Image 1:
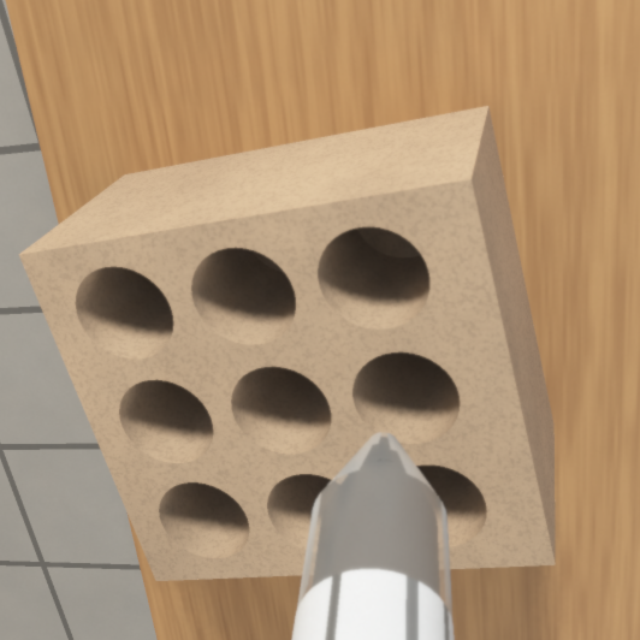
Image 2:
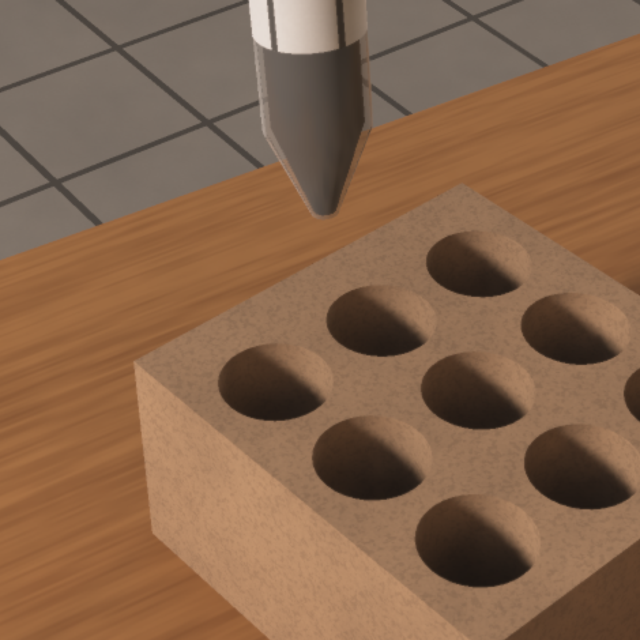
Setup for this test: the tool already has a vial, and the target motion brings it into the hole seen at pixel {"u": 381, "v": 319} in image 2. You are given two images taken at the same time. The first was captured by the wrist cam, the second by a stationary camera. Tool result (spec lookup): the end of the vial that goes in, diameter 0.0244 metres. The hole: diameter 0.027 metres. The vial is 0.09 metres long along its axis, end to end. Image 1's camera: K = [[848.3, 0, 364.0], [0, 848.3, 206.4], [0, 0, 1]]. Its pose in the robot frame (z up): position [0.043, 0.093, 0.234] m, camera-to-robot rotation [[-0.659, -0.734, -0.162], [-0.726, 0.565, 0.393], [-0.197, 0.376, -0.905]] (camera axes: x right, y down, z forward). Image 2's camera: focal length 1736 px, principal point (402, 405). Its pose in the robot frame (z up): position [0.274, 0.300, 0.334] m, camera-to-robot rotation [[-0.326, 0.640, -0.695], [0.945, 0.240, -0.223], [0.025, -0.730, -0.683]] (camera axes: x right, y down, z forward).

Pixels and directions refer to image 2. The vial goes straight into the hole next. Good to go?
No. Tilt the vial's tail end 4 degrees right and 7 degrees closer to the camera, pivoting on its leading end. Shift the vial 13 mm right and 6 mm farther from the camera. Then push it straight in.

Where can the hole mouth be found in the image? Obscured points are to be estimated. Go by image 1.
(405, 399)

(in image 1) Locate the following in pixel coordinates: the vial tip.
(383, 444)

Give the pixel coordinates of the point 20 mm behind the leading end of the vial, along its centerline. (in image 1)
(379, 515)

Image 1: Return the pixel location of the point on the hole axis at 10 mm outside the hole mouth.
(399, 423)

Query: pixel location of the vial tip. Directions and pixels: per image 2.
(325, 212)

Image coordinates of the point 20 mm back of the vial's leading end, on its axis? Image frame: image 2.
(318, 133)

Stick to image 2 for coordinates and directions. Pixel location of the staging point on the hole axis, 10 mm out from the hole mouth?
(382, 288)

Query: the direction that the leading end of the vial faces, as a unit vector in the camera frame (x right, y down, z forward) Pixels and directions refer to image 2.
[0.05, 0.81, 0.59]

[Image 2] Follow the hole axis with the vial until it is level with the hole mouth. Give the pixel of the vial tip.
(326, 335)

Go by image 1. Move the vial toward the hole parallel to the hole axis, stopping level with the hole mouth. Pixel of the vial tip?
(410, 348)
